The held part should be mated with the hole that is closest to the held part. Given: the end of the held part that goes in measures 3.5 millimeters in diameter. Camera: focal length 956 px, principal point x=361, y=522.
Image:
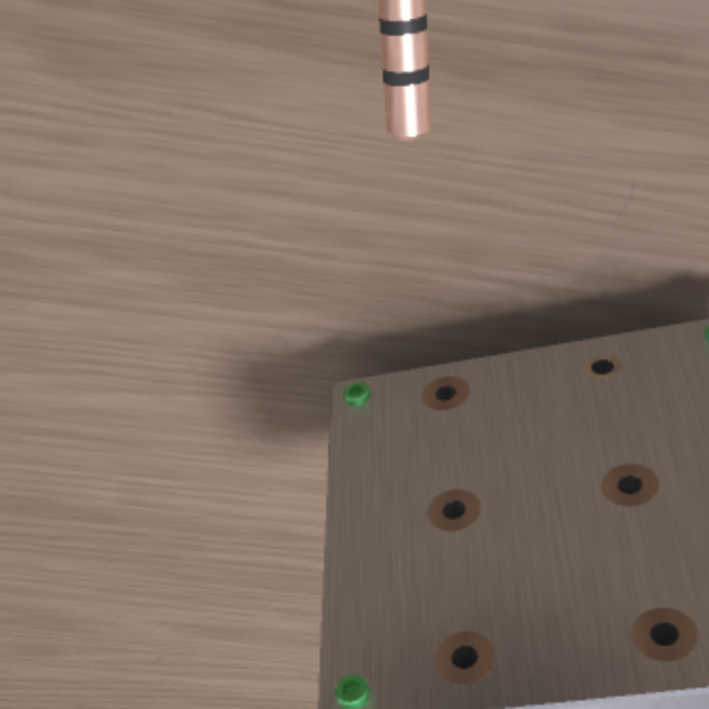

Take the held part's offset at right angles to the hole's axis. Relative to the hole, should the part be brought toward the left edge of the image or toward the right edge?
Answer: It should be brought toward the left edge.
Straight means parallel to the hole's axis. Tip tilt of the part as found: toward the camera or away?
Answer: As found, the tip is tilted 10° toward the camera.
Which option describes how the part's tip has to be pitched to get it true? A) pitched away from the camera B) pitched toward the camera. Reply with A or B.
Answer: A
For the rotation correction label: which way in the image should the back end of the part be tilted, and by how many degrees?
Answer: Left, 9°
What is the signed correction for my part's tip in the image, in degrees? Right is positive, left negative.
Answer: 9°
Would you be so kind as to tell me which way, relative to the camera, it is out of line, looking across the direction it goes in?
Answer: Toward the camera
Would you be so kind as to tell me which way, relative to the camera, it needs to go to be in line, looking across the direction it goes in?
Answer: Away from the camera
